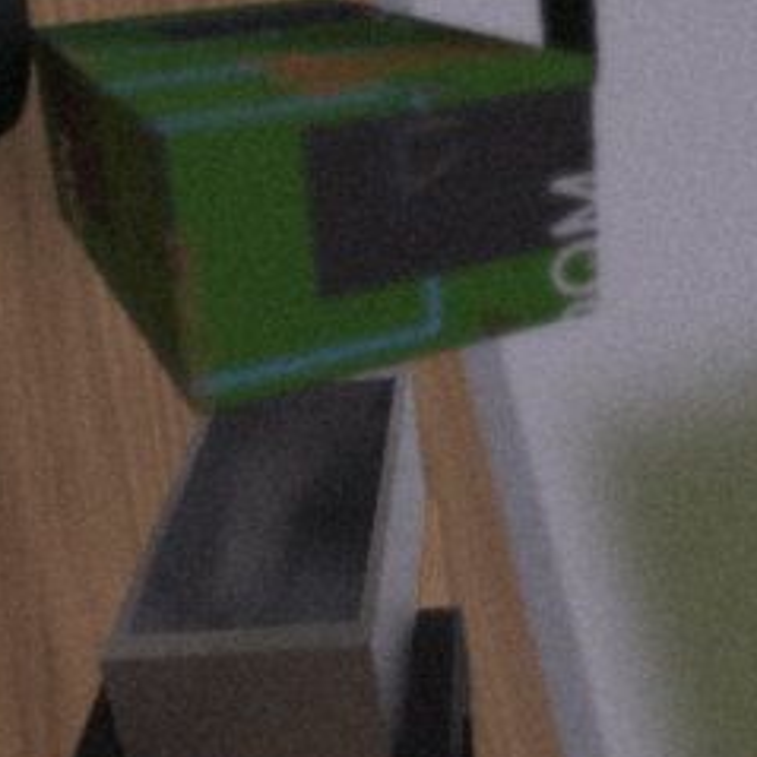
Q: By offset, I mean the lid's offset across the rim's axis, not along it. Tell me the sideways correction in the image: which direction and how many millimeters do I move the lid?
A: Left, 3.2 mm
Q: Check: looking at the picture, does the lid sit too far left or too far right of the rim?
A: Too far right
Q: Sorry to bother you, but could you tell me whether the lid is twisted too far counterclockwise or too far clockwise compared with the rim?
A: Counterclockwise
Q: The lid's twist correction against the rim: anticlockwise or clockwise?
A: The twist correction is clockwise.
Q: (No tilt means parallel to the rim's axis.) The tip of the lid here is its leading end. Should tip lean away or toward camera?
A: away
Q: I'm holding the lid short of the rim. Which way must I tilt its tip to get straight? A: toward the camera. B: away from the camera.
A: B
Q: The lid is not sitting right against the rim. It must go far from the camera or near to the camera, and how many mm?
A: Far from the camera, by 1.8 mm.
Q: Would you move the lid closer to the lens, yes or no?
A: No
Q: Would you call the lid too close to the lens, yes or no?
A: Yes
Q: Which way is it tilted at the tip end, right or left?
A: left
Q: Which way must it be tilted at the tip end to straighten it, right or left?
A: right
